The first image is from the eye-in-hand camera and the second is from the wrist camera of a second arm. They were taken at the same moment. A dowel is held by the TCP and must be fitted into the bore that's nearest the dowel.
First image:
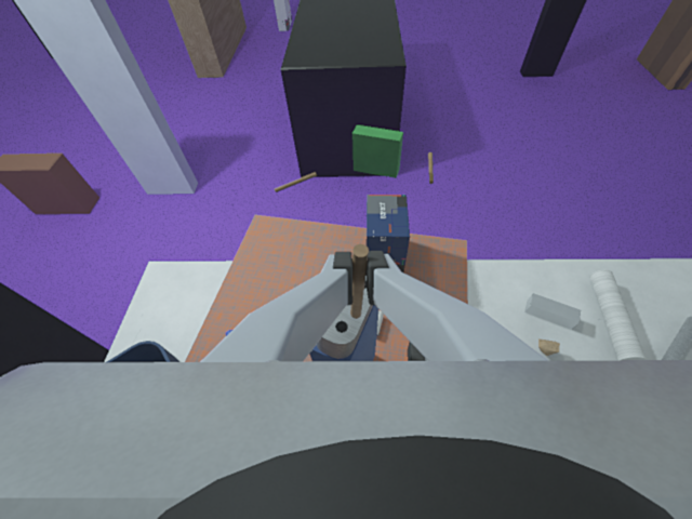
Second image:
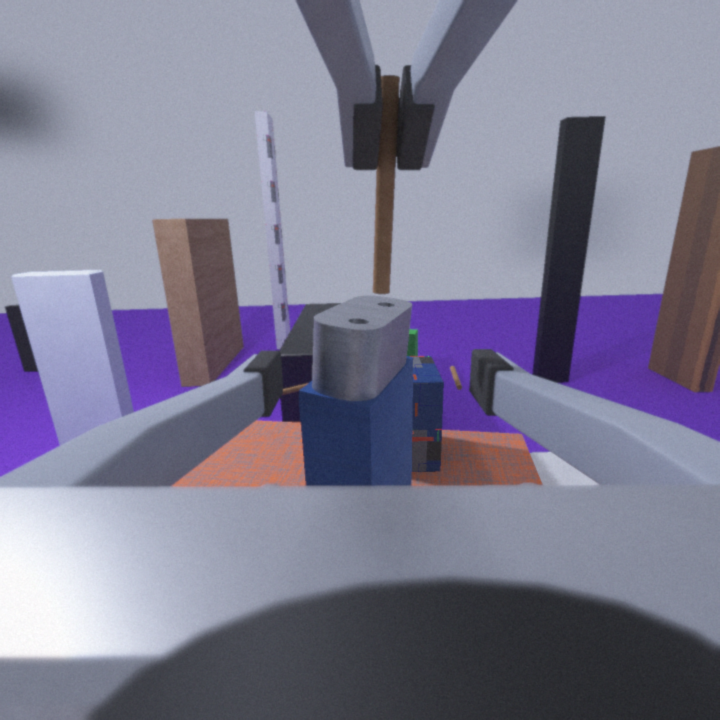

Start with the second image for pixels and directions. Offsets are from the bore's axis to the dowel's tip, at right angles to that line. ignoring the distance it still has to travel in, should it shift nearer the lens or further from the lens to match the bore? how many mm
nearer the lens, 4.3 mm

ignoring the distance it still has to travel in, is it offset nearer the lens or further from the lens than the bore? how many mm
further from the lens, 4.3 mm

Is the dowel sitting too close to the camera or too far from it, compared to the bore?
Too far

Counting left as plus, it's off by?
-7.2 mm

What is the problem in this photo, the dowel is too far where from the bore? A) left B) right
B

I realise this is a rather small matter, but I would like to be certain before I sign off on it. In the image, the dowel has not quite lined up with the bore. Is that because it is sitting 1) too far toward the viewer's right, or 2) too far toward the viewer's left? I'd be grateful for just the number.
1

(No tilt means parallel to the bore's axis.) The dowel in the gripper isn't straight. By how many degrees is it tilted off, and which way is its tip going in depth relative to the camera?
2°, tip away from the camera

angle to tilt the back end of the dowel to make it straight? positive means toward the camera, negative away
-2°

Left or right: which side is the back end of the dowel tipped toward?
Left

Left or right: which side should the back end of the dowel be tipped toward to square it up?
Right
